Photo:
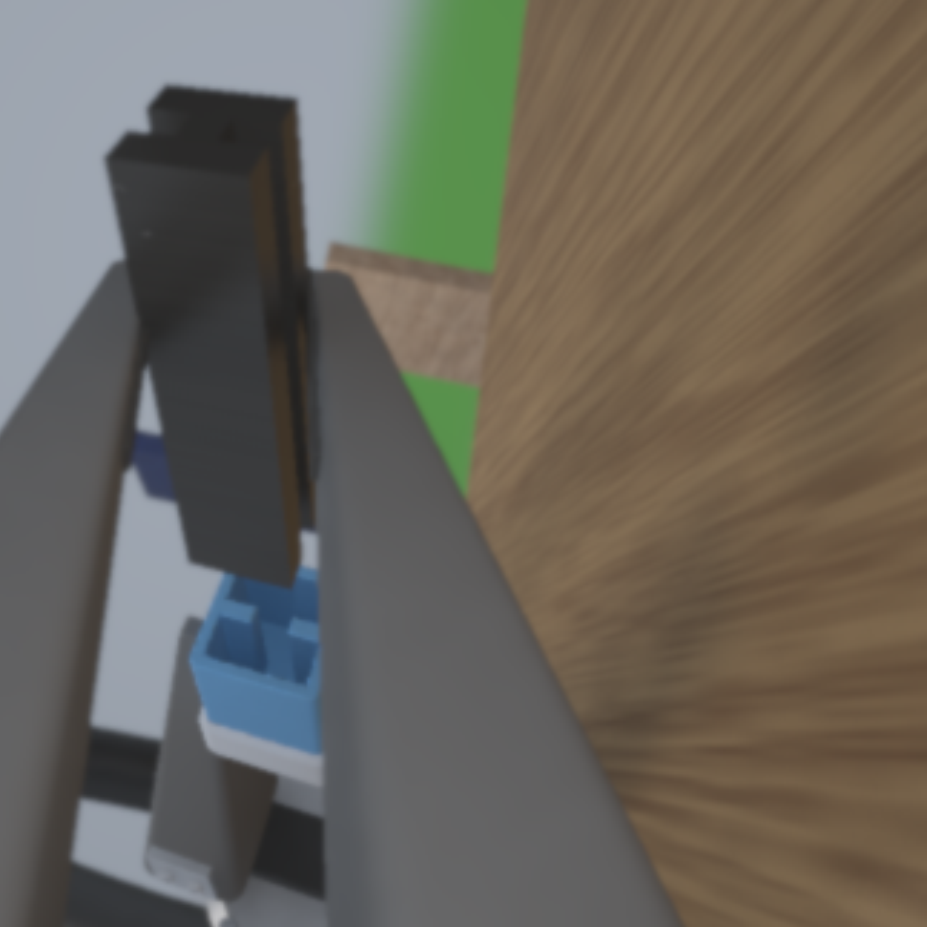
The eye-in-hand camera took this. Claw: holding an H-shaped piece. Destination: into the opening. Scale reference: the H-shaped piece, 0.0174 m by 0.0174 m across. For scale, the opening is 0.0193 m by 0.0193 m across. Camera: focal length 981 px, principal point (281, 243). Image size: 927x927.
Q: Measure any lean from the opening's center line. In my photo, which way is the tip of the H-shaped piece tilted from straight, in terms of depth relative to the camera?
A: Toward the camera
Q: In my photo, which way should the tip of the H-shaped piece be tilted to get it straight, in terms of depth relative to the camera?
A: Away from the camera
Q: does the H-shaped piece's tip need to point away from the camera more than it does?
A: yes
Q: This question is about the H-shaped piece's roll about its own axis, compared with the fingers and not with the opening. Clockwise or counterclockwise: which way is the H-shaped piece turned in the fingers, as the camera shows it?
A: clockwise
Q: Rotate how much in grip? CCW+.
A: +19°
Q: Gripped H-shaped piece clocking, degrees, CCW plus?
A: -19°
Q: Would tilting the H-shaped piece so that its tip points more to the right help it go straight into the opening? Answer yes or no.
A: yes
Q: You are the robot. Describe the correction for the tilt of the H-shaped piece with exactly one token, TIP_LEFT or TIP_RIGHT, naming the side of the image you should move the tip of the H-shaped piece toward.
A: TIP_RIGHT
